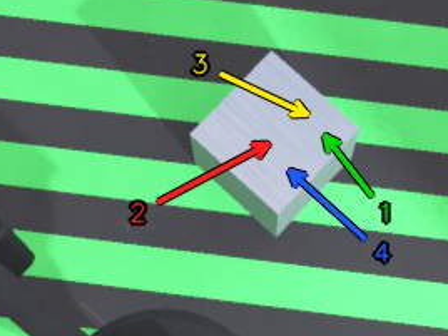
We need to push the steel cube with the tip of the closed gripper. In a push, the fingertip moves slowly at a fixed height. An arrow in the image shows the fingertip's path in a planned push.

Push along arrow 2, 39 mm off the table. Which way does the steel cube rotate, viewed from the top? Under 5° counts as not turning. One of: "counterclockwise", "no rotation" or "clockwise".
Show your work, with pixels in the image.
The push goes from (159, 201) to (267, 144).
In the image, it goes mostly right.
The center of mass is at (273, 146). Projected to the push's height, it's at (274, 139).
The push's line passes through the center of mass.
Pushing right, through the center of mass, slides it with almost no turn.
Answer: no rotation
